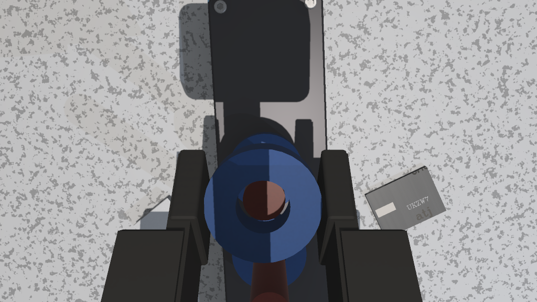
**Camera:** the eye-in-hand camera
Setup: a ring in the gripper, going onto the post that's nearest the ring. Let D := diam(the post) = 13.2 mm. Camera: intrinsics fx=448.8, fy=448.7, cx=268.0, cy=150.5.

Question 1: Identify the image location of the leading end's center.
(263, 197)
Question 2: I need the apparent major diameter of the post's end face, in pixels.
43 px
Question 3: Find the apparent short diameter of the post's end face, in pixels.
41 px
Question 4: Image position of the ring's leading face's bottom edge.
(263, 248)
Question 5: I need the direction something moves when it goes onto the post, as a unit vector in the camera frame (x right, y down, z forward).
[0.00, -0.12, 0.99]
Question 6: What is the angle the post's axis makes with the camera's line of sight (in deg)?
13 deg
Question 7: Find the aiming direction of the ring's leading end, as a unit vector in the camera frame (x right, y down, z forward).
[0.01, -0.18, 0.98]
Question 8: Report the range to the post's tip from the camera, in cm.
13.9 cm
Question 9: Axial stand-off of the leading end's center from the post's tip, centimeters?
Unclear when looking along the axis: probably 0.00 to 1.00 cm. A look from the side would settle it.
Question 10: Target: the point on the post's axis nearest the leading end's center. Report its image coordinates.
(263, 204)
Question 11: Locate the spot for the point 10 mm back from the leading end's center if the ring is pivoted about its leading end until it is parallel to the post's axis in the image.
(263, 205)
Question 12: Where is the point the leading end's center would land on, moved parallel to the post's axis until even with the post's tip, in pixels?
(263, 192)
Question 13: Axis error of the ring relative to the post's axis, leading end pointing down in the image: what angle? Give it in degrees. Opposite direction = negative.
-3
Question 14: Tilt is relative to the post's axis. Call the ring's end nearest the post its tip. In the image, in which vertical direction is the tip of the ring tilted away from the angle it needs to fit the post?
Up
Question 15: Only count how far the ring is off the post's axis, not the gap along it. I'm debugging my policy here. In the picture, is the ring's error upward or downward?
Upward
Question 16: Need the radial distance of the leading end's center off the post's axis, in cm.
0.22 cm
